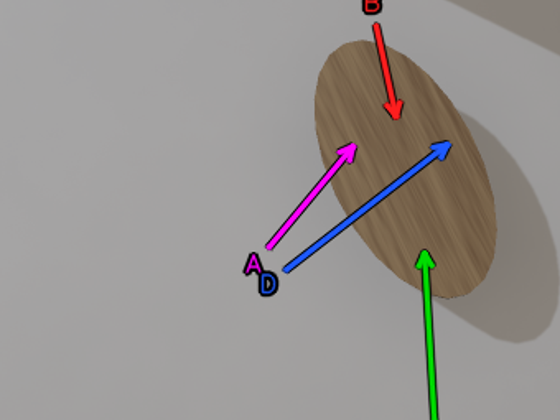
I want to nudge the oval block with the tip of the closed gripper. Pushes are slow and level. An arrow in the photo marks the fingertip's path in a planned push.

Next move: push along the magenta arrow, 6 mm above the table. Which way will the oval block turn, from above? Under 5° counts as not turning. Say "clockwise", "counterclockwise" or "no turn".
clockwise
